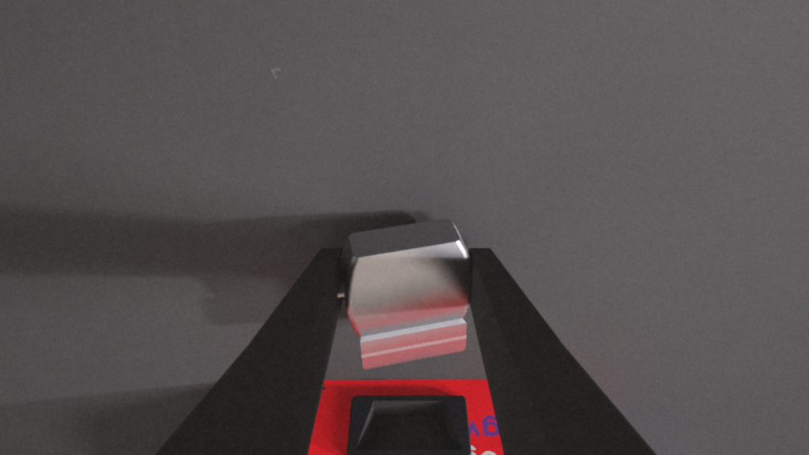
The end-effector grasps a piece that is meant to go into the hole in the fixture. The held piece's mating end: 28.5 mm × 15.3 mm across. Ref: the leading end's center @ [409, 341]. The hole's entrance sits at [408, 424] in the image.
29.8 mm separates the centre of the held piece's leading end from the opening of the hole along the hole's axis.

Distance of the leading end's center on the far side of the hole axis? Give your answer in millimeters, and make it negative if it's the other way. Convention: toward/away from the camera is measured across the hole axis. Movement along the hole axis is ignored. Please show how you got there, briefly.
Leading end at [409, 341], hole at [408, 424]
Gap along the axis ≈ 29.8 mm
Pushed straight in, it lands at [409, 408]
Its miss has a component of 15.7 px away from the camera
Scale that way ≈ 2.73 px/mm
Offset = 15.7 / 2.73 = 5.8 mm
Answer: 5.8
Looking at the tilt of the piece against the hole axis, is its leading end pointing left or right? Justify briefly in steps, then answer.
Leading end at [409, 341]
30 mm back along its center line: [405, 257]
If it were straight, that would be at [409, 257]
The difference has a component of 4.3 px left
At about 3.95 px/mm, that's 4.3 / 3.95 = 1.1 mm
Its tail end leans asin(1.1 / 30) = 2° that way, so its leading end points right
Answer: right
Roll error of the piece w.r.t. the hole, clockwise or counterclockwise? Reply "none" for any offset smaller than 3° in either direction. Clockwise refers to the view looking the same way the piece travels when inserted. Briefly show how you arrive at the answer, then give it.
Across its leading end, its midline runs from [362, 349] to [454, 332]
Matched to the hole, that would run from [362, 342] to [456, 339]
So it's rolled about 12° counterclockwise
Answer: counterclockwise
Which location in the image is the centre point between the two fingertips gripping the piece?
[405, 269]
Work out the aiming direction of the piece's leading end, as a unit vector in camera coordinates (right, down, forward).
[0.04, 0.81, 0.58]
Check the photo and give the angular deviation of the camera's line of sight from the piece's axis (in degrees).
44
